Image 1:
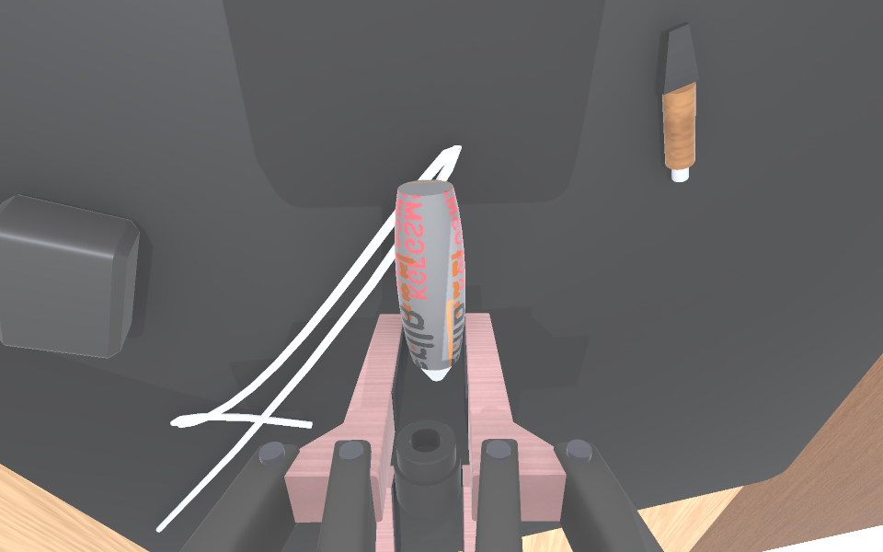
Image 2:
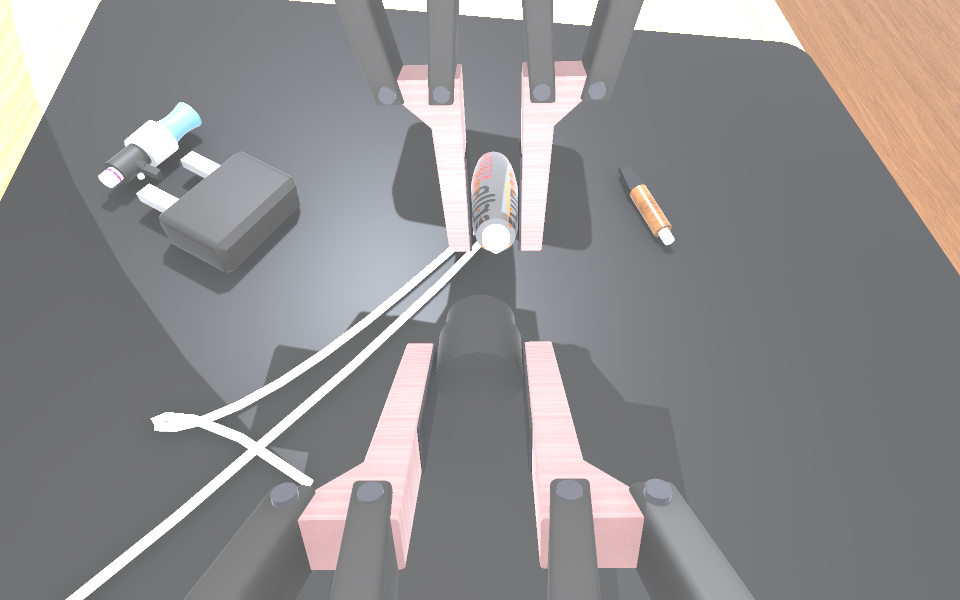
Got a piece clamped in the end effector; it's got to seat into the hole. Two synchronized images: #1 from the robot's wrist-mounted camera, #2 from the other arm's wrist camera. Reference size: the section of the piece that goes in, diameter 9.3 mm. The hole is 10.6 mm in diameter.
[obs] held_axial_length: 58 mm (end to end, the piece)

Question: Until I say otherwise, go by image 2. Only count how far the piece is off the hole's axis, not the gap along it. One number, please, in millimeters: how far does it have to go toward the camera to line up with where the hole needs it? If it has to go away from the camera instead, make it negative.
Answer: -4.5 mm

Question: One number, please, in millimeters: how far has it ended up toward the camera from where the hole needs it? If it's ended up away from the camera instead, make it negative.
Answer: +4.5 mm

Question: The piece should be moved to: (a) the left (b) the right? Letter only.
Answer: a

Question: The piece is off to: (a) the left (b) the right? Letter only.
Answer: b
